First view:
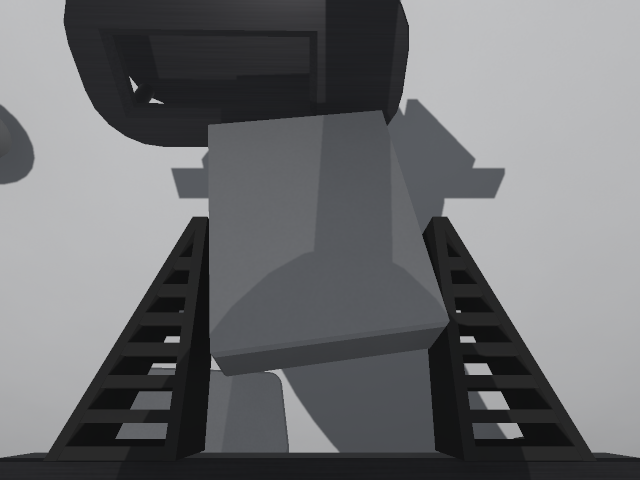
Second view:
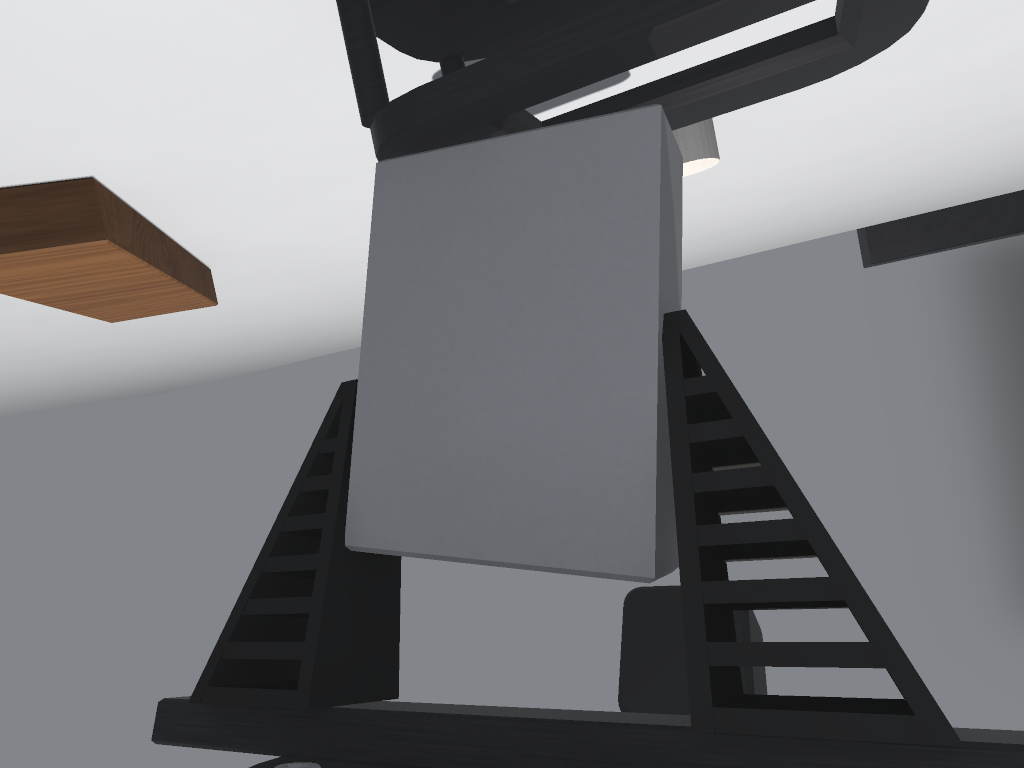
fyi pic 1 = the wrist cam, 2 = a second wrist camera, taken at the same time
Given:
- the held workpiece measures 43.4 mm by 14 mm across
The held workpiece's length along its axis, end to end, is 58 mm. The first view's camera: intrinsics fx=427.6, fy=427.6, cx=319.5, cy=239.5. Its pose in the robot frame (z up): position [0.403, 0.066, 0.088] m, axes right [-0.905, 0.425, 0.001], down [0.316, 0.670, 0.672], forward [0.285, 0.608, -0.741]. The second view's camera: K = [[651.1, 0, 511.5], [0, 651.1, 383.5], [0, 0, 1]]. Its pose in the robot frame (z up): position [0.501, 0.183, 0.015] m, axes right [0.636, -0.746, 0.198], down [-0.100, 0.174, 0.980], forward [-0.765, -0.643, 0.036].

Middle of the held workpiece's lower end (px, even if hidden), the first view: (296, 136)
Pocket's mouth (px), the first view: (215, 77)
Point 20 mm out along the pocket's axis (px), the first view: (199, 112)
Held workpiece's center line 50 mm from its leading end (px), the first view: (325, 312)
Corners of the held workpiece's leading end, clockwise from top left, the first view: (211, 124), (377, 110), (371, 146), (220, 160)
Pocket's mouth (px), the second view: (670, 85)
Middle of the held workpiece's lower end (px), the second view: (524, 155)
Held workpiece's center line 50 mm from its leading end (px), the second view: (508, 498)
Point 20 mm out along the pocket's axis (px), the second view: (695, 215)
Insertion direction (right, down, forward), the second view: [-0.20, -0.98, -0.04]
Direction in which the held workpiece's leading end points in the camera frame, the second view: [0.05, -0.99, 0.15]
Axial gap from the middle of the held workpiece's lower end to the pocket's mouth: 7 mm
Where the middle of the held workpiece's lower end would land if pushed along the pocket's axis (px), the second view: (515, 109)
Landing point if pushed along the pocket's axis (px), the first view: (297, 123)
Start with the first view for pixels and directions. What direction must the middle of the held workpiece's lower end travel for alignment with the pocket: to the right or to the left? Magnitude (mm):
Left, 24 mm
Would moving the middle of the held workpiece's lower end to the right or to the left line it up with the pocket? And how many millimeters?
Left, 24 mm
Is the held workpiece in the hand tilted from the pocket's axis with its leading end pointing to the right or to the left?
Left
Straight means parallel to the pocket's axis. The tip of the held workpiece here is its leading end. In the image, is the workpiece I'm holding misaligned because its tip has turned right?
No
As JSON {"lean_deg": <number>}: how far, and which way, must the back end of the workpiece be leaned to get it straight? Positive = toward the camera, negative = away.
{"lean_deg": 12.4}
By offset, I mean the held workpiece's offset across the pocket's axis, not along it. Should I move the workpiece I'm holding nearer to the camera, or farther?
I should move it nearer.
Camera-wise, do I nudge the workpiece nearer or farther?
nearer
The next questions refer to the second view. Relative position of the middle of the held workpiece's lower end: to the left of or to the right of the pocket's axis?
Left
